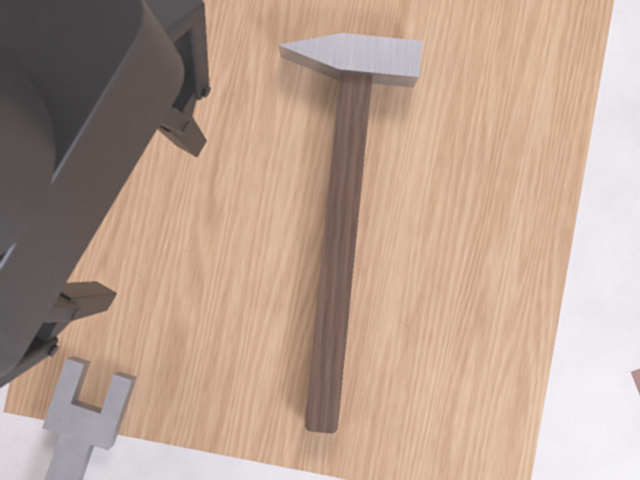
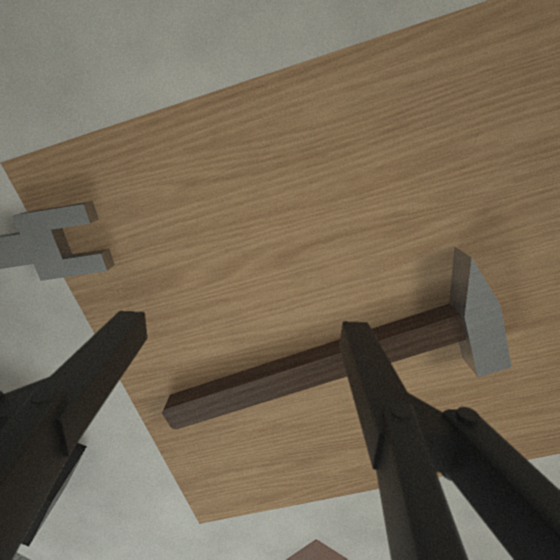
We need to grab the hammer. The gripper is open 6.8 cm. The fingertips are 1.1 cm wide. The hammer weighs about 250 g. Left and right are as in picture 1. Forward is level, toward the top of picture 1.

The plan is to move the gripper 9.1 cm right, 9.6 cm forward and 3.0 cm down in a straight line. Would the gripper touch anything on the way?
No
